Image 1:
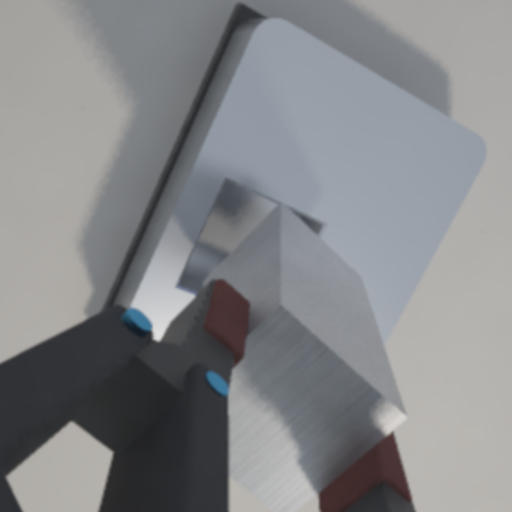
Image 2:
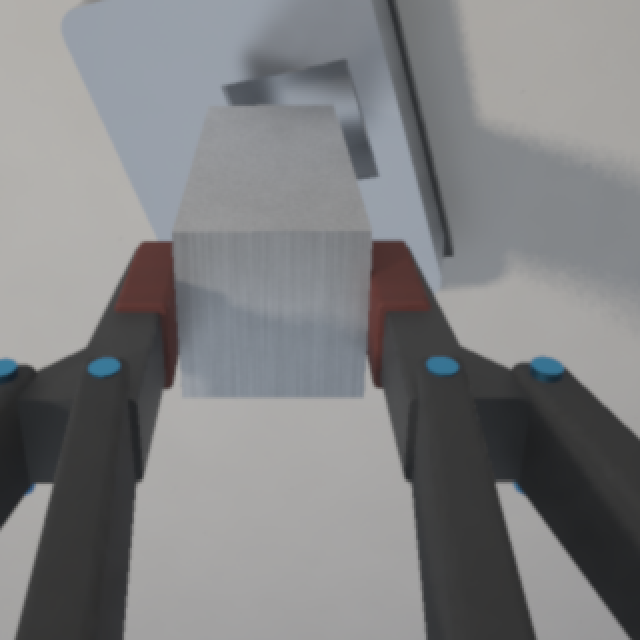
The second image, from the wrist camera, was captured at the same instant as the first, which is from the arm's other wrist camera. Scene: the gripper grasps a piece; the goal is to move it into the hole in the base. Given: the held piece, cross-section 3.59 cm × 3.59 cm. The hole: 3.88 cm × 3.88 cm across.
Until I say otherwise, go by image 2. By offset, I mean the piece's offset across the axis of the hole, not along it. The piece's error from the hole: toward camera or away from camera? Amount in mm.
Away from camera, 3 mm.
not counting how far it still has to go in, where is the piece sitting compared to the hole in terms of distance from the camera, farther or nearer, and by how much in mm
farther, 3 mm
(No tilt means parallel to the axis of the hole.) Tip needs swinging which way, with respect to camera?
Toward the camera.
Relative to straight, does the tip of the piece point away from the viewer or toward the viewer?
away
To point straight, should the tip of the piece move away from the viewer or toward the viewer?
toward
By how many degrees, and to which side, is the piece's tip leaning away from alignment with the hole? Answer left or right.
8 degrees, left
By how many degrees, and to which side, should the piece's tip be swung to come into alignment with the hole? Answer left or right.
8 degrees, right
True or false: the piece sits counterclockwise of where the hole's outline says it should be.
False.
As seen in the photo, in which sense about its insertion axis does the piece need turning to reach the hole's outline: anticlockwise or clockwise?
anticlockwise
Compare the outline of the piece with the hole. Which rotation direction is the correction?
Counterclockwise
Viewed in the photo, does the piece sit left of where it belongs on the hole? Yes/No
Yes
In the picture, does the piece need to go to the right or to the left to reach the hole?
It needs to go to the right.
